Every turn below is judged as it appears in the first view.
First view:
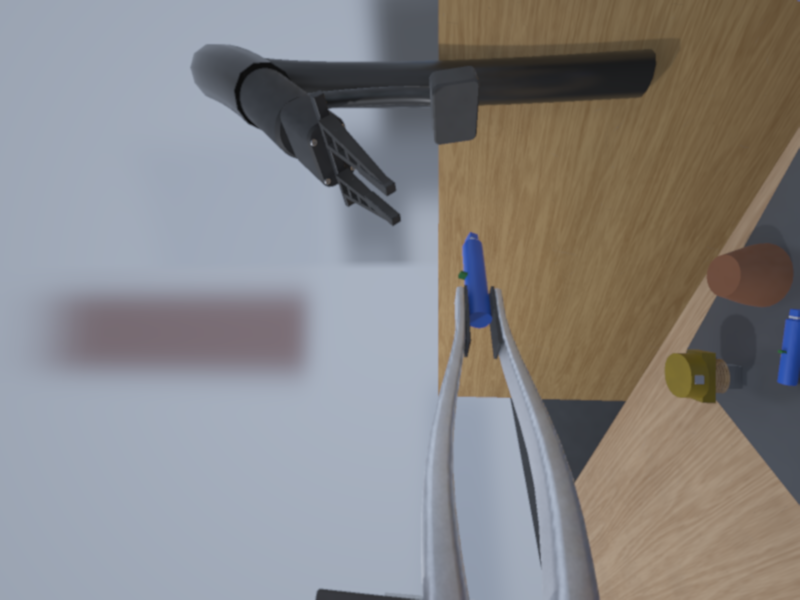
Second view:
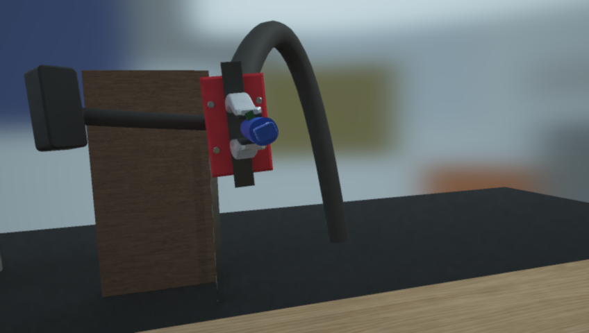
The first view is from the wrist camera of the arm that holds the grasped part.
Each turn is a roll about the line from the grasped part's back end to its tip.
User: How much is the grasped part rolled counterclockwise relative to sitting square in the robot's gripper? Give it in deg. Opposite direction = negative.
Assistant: -19

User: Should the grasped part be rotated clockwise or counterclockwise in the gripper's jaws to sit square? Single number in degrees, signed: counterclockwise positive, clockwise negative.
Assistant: 19
